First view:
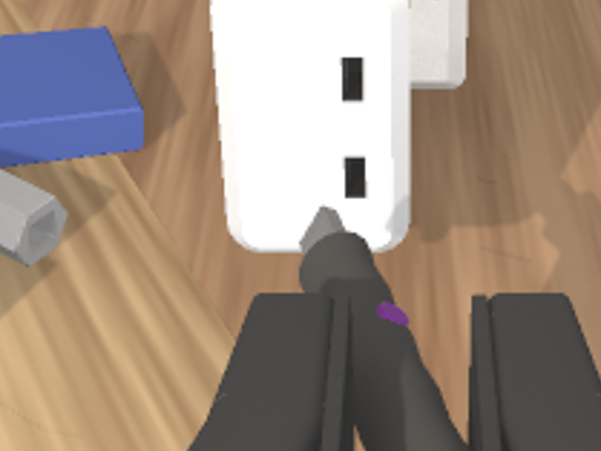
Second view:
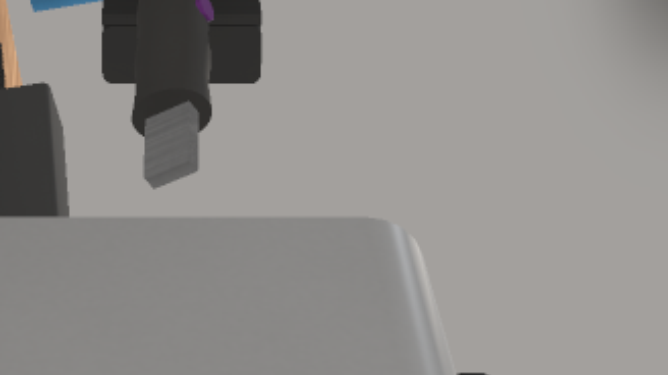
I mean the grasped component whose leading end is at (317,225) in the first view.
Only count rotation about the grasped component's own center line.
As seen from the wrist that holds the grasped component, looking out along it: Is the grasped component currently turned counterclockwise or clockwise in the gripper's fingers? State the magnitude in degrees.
Clockwise, 31 deg
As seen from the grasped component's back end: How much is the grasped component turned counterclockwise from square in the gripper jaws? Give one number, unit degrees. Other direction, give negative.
-31
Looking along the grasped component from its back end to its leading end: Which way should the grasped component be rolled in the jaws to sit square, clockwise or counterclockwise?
Counterclockwise
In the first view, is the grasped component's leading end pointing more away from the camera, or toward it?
Away
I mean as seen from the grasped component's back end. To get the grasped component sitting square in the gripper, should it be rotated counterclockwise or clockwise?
Counterclockwise
